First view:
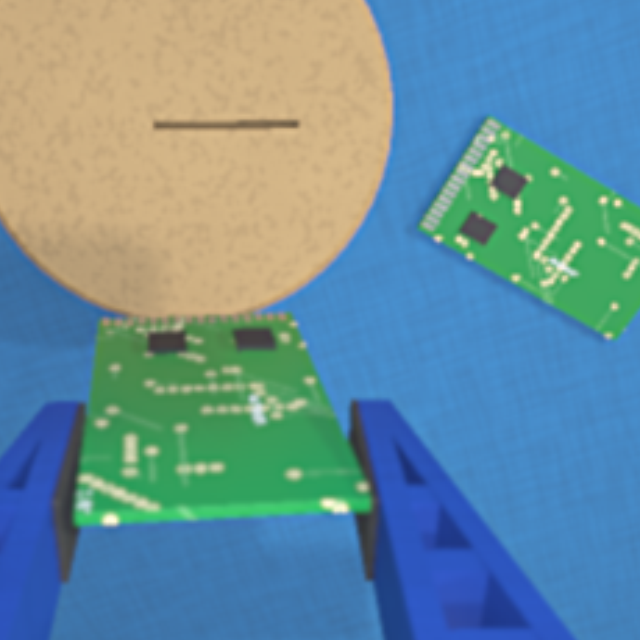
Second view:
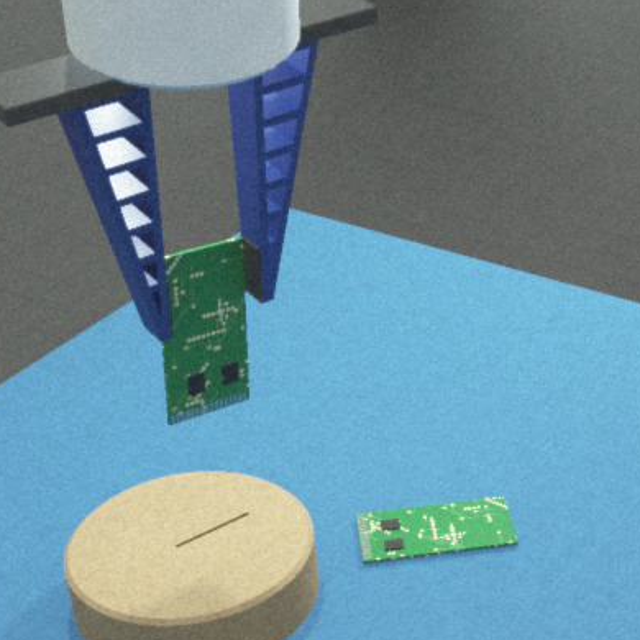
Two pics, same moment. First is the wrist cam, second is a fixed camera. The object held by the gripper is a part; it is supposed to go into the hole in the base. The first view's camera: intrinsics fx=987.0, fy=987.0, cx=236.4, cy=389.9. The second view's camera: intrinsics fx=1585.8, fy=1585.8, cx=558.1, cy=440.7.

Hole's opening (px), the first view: (226, 124)
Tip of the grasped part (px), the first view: (195, 319)
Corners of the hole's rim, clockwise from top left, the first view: (152, 120), (299, 119), (299, 128), (152, 129)
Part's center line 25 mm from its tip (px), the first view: (204, 374)
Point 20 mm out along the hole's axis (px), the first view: (225, 138)
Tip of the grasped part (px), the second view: (209, 411)
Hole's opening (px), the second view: (213, 529)
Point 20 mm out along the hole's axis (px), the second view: (206, 489)
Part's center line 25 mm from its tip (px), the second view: (206, 352)
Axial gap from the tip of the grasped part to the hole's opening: 71 mm
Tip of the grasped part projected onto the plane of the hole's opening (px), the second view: (231, 561)
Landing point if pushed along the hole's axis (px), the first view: (206, 221)
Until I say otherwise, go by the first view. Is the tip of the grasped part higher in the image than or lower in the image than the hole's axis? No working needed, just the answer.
Lower
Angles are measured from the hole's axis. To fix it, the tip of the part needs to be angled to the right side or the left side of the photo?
It needs to be angled to the right side.
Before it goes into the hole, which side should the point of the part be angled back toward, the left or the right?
It should be angled back toward the right.
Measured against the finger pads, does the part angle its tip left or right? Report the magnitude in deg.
4.9° left
